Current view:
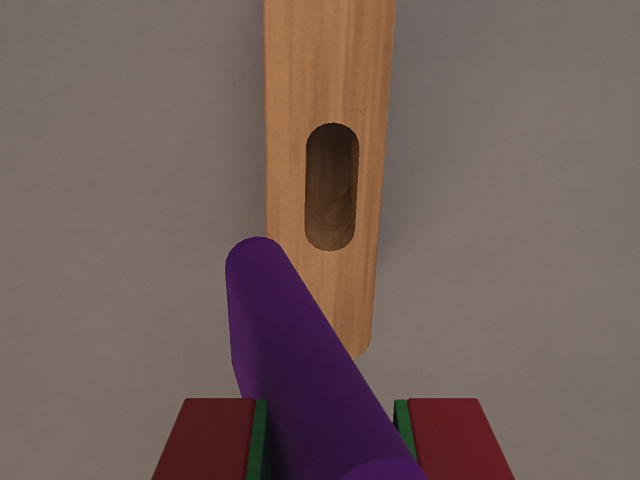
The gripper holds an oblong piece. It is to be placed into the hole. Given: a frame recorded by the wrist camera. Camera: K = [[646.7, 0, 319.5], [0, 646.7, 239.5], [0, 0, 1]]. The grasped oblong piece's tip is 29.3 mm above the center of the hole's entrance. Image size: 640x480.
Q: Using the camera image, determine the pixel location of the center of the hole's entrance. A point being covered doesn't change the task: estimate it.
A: (331, 190)
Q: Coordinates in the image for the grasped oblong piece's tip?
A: (258, 313)
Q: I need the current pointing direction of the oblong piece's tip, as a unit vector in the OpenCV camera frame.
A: [-0.28, -0.35, 0.90]
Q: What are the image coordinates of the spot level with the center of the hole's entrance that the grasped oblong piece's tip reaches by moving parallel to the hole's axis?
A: (270, 236)
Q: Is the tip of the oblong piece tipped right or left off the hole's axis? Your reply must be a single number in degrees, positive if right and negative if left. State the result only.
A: -16
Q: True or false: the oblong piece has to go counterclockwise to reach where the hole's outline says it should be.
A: False.
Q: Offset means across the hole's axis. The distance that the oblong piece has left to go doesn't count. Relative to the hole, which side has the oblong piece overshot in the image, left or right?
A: Left
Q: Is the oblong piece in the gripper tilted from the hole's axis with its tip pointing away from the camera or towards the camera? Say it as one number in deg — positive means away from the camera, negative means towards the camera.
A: 7
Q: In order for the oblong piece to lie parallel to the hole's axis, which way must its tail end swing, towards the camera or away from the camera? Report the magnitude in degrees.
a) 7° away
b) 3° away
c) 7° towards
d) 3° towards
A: a
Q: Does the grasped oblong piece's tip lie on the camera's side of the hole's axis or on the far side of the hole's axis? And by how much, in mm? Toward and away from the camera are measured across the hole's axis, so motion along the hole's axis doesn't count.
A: far side, 11 mm
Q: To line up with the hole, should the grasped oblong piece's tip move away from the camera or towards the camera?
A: towards
